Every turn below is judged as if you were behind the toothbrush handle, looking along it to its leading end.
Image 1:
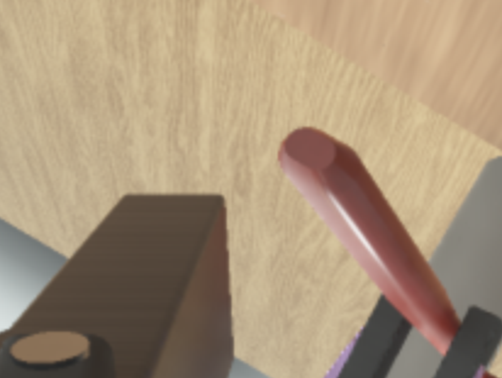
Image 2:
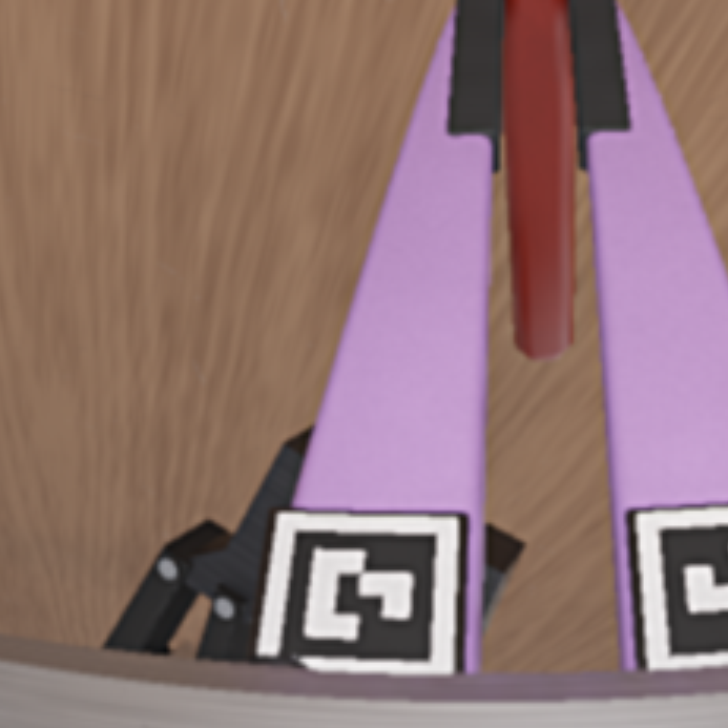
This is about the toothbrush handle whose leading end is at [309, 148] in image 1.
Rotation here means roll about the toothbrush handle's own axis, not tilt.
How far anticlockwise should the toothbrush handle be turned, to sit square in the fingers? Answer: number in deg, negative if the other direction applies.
-6
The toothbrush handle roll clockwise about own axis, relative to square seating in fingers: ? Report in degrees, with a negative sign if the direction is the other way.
-6
